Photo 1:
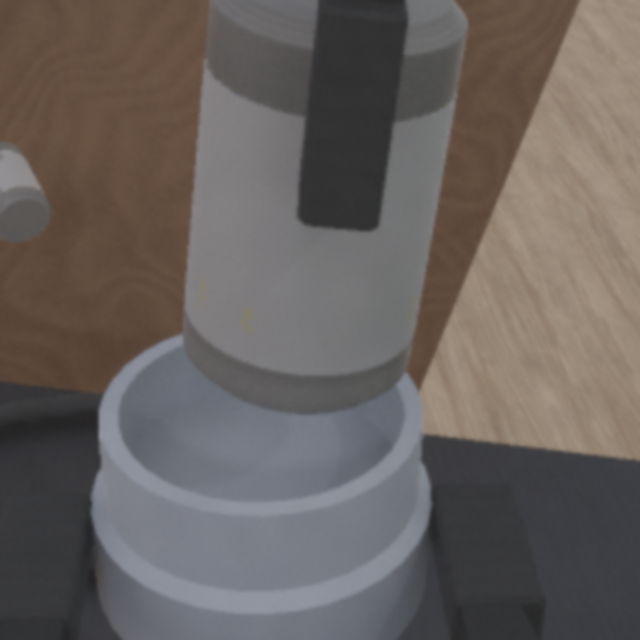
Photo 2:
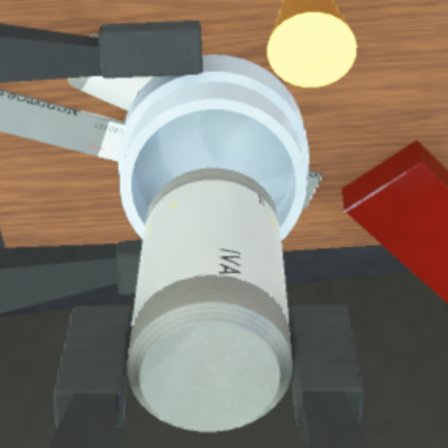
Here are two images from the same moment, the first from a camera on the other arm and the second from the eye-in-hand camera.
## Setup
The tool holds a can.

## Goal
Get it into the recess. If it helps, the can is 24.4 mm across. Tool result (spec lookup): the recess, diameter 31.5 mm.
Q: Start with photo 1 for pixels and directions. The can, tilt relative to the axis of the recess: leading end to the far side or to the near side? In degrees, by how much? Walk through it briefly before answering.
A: Leading end at [294, 356]
10 mm back along its center line: [304, 277]
If it were straight, that would be at [295, 277]
The difference has a component of 0.2 px to the near side
At about 4.93 px/mm, that's 0.2 / 4.93 = 0.0 mm
Its back end leans asin(0.0 / 10) = 0° that way
Answer: 0 degrees
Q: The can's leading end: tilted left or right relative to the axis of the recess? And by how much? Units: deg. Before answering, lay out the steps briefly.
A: Leading end at [294, 356]
10 mm back along its center line: [304, 277]
If it were straight, that would be at [295, 277]
The difference has a component of 9.7 px right
At about 9.58 px/mm, that's 9.7 / 9.58 = 1.0 mm
Its back end leans asin(1.0 / 10) = 6° that way, so its leading end points left
Answer: Left, 6 degrees
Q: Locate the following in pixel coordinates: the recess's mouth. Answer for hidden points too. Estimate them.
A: [262, 407]
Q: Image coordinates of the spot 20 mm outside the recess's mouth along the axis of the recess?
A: [261, 250]
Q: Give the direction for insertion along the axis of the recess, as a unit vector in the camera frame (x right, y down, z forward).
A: [-0.03, 0.89, 0.46]
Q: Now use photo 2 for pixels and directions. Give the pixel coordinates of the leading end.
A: [212, 219]
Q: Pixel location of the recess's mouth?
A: [214, 186]
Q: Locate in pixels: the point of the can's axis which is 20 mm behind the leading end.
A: [211, 285]
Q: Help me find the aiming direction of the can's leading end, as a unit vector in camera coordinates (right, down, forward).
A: [-0.06, -0.41, 0.91]
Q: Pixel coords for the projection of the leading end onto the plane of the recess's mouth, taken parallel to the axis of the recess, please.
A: [213, 202]
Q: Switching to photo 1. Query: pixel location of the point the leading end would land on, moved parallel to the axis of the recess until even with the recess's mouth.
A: [294, 409]
